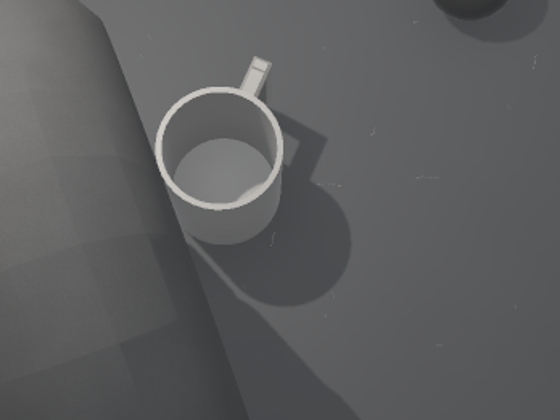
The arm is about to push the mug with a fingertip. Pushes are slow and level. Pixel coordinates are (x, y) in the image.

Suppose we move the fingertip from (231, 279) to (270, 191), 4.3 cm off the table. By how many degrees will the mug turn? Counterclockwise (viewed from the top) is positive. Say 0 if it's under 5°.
27
